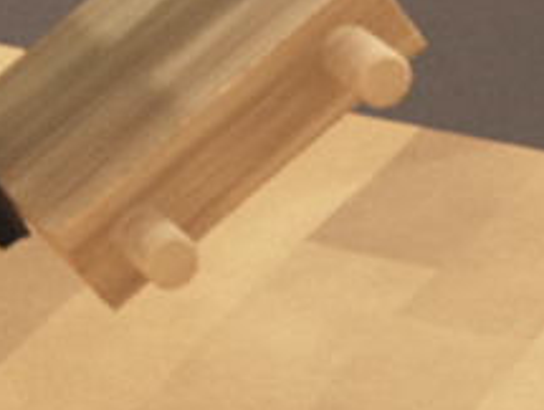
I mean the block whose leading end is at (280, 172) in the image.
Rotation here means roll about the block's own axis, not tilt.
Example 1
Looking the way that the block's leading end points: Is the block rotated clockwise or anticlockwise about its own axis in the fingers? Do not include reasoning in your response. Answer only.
Clockwise

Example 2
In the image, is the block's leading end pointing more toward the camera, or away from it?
Toward

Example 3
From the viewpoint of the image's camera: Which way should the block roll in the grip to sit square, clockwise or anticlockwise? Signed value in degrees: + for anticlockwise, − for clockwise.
-5

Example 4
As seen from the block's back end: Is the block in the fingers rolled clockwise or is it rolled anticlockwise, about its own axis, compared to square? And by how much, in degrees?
5 degrees clockwise

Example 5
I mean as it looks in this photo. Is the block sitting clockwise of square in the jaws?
No
